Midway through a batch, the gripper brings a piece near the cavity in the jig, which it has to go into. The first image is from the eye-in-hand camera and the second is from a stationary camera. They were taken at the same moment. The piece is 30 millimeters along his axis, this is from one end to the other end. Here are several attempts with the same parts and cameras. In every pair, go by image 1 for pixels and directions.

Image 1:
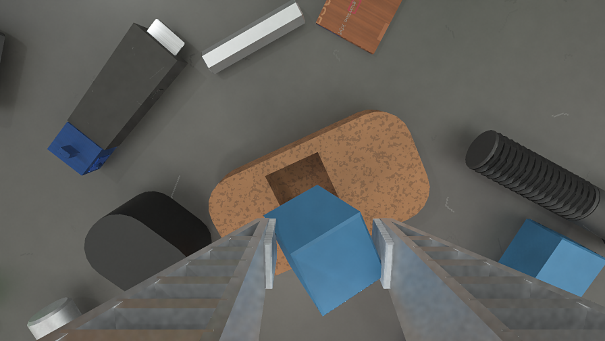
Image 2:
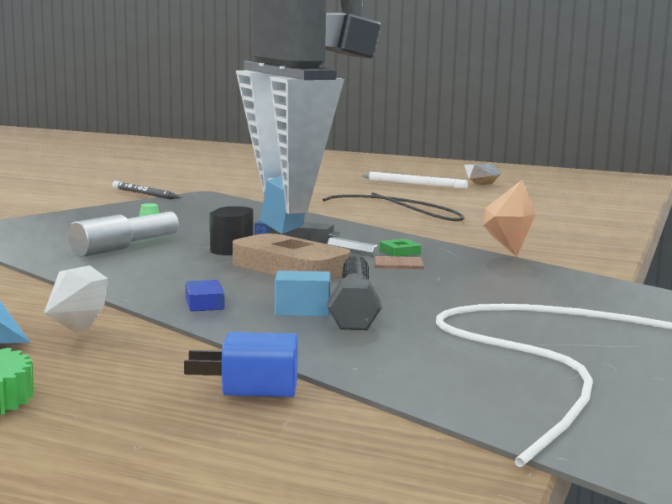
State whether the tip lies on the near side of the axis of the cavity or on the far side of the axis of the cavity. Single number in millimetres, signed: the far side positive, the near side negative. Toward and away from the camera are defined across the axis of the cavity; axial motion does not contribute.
7.8
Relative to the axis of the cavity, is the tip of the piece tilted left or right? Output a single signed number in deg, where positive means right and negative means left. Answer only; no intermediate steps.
-19
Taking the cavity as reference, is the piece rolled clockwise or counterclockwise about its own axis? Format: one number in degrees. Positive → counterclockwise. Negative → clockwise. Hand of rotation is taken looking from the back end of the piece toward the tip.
0
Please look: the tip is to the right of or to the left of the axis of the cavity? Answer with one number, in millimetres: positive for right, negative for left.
-0.4
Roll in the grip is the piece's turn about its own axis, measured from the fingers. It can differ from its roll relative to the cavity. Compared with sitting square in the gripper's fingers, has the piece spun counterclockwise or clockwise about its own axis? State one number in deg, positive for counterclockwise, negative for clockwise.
25
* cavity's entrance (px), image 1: (303, 189)
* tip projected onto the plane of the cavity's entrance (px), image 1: (302, 210)
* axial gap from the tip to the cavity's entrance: 13.9 mm

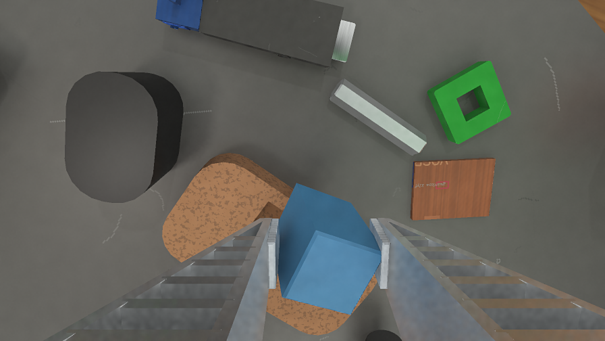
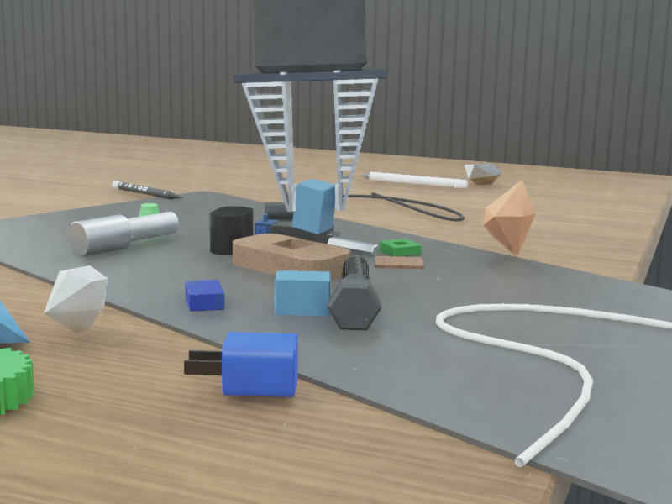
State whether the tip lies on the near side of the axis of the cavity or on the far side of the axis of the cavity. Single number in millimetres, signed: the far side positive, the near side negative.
-10.7
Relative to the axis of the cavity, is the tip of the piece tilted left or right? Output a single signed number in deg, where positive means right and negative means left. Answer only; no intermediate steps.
-6
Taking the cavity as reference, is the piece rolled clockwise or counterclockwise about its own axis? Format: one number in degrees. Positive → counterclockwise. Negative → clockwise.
12
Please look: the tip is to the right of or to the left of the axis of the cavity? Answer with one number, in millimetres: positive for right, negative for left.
12.6
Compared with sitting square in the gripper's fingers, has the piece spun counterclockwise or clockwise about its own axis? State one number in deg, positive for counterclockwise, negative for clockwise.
-25
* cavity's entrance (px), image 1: (275, 239)
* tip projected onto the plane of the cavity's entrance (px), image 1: (308, 208)
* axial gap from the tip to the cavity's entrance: 8.6 mm

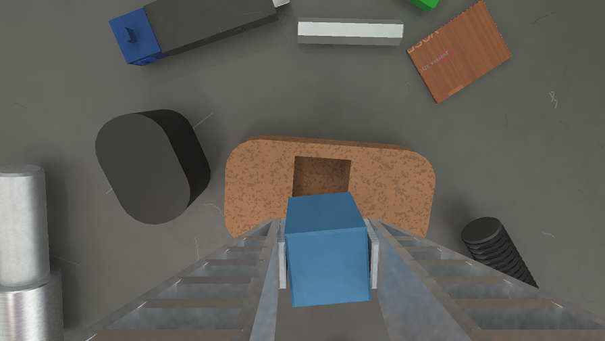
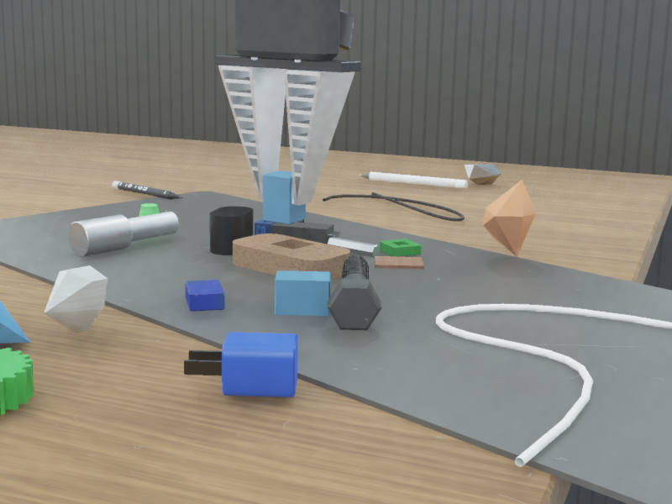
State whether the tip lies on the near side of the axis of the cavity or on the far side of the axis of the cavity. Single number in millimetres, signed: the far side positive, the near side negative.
7.8
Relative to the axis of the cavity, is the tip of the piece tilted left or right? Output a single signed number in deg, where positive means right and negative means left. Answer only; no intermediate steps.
0
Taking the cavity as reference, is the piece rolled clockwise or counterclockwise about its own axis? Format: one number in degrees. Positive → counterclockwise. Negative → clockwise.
10
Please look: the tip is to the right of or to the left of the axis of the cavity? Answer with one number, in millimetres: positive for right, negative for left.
-2.0
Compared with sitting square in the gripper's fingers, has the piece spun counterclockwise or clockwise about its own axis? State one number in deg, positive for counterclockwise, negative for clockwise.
6
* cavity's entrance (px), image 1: (320, 185)
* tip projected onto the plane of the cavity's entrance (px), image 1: (319, 205)
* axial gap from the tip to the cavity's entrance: 17.0 mm

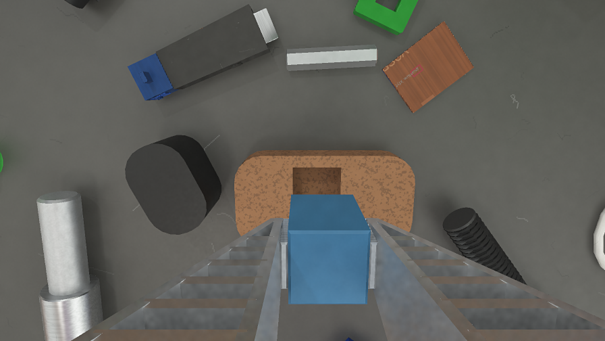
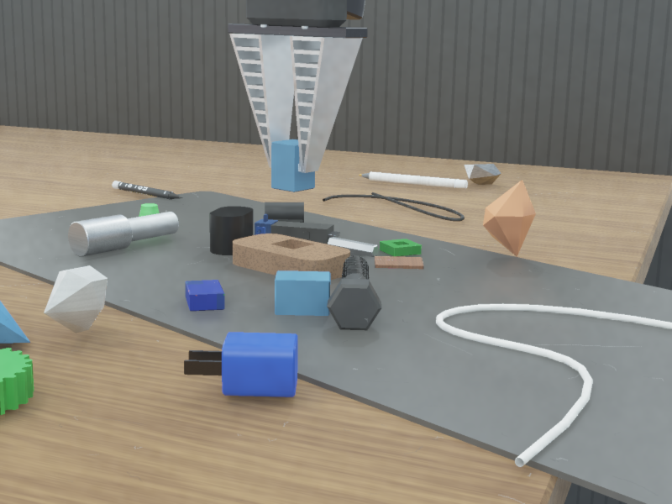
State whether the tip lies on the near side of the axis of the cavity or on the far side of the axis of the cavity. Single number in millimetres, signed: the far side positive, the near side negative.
0.0
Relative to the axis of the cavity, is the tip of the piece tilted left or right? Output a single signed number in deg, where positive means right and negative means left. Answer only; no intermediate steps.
0
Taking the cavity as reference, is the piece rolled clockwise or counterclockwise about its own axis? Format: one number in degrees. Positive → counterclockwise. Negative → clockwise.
0
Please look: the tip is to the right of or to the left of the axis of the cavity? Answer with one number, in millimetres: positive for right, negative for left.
0.0
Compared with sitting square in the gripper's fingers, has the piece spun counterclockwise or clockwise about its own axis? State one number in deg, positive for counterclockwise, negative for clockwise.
0
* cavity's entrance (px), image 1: (316, 190)
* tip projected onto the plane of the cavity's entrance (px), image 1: (316, 190)
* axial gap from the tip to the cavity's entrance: 36.8 mm

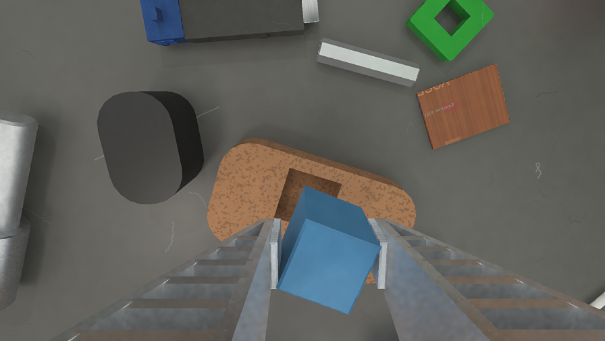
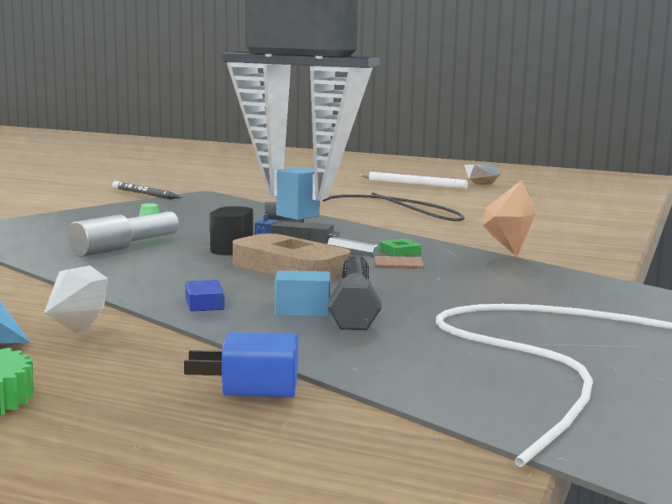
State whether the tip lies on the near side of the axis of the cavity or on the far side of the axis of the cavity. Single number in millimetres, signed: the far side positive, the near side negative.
1.6
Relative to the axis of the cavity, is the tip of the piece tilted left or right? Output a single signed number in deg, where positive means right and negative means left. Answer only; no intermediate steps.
0
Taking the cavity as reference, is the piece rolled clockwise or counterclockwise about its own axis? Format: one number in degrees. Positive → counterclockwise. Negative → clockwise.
-4
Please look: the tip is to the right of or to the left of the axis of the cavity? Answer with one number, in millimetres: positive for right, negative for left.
4.1
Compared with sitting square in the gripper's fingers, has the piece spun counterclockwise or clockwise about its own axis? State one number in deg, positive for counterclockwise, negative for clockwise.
-22
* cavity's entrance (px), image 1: (307, 200)
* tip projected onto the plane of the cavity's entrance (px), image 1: (318, 203)
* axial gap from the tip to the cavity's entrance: 19.3 mm

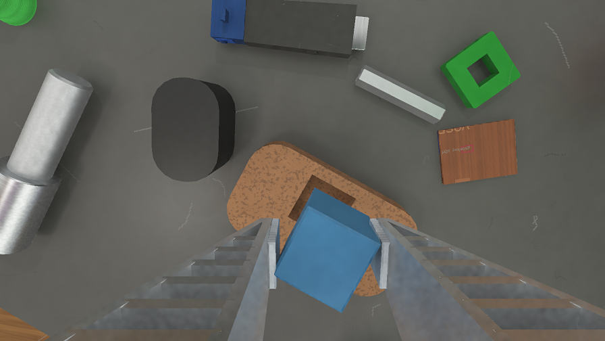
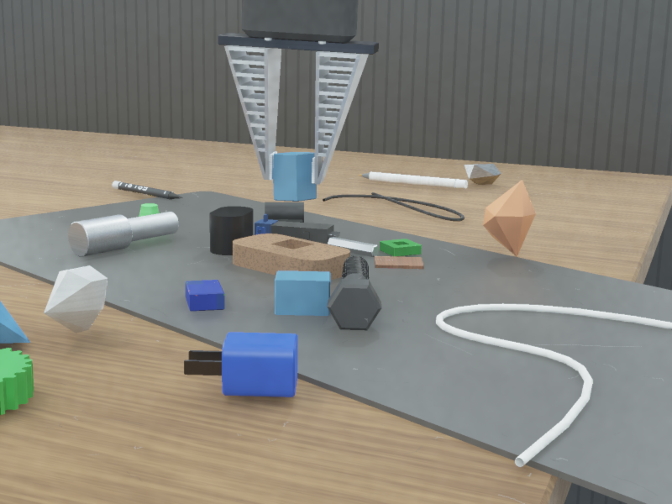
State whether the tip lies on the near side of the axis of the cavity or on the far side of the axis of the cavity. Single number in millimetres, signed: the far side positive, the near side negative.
-1.9
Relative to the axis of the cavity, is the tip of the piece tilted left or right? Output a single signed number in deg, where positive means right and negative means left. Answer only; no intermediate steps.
3
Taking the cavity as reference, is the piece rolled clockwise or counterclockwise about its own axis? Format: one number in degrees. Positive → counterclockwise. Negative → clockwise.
2
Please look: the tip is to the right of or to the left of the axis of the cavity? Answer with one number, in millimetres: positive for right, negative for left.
1.4
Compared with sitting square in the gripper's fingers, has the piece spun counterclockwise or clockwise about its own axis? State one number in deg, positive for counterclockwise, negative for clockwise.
-27
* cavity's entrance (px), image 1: (321, 207)
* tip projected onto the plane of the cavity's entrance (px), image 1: (324, 203)
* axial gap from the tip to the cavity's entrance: 29.2 mm
